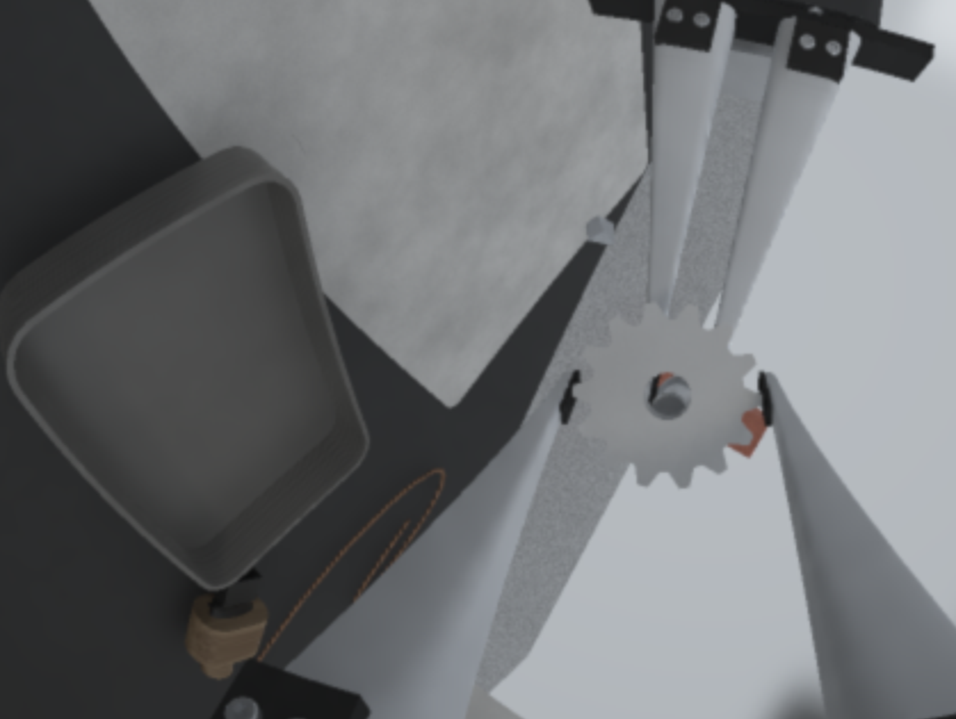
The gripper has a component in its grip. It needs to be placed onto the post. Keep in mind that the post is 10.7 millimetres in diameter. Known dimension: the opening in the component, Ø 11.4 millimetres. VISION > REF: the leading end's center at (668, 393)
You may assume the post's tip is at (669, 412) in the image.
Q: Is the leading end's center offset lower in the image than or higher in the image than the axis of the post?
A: higher
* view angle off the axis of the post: 6 degrees
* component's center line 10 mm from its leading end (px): (667, 395)
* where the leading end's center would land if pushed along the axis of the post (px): (669, 392)
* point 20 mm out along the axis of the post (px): (665, 419)
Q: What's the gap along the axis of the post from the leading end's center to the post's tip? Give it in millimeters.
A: Hard to tell when looking along the axis: about 0 to 12 mm. A side view would help.
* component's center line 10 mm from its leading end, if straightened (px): (666, 395)
